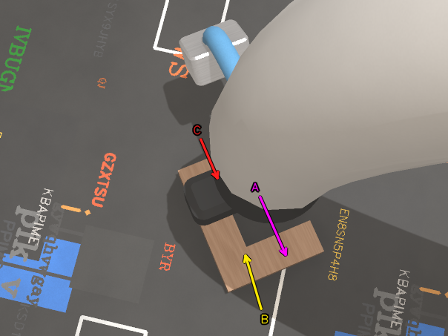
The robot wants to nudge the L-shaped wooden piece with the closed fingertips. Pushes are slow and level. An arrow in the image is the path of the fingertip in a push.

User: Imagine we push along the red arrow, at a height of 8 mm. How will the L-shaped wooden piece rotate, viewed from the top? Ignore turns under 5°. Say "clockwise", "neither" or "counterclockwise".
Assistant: neither
